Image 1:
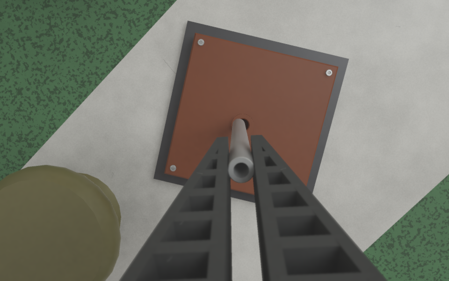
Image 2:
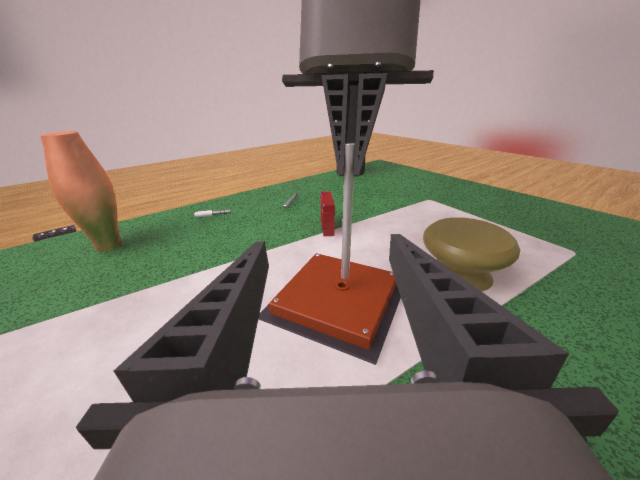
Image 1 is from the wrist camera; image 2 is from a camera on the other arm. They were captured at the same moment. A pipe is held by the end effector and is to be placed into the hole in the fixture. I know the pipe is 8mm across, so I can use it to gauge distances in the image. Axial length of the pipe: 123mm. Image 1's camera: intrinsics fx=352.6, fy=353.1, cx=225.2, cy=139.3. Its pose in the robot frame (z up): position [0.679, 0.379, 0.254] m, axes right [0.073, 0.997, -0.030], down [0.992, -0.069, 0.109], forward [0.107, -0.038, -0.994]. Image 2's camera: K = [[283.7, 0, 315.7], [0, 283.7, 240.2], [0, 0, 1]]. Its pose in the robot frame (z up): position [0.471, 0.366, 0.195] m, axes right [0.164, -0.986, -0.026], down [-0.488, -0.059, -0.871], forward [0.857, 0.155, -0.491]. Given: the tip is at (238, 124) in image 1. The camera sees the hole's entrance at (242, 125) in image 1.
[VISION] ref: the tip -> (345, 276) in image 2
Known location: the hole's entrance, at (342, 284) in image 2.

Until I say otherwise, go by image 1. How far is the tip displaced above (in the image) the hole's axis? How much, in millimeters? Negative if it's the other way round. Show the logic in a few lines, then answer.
Tip at (238, 124), hole at (242, 125)
Gap along the axis ≈ 10.6 mm
Pushed straight in, it lands at (238, 123)
Its miss has a component of 1.4 px up in the image
Scale that way ≈ 1.49 px/mm
Offset = 1.4 / 1.49 = 0.9 mm
Answer: 0.9
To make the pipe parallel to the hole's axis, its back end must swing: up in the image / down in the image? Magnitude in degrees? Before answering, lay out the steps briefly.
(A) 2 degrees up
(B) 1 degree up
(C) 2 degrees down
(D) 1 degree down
Tip at (238, 124)
50 mm back along its center line: (239, 135)
If it were straight, that would be at (239, 131)
The difference has a component of 4.1 px down in the image
At about 1.99 px/mm, that's 4.1 / 1.99 = 2.1 mm
Its back end leans asin(2.1 / 50) = 2° that way, so its tip points up in the image
Answer: A
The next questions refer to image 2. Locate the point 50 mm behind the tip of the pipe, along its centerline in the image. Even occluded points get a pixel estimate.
(346, 230)
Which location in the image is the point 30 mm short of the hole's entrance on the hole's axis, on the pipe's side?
(343, 259)
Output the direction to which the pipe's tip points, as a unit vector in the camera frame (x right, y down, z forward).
[0.02, 0.89, 0.46]
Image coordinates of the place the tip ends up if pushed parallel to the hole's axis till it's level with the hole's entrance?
(344, 285)
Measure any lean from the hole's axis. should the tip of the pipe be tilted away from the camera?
yes
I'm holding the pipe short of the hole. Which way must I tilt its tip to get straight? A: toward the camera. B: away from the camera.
B
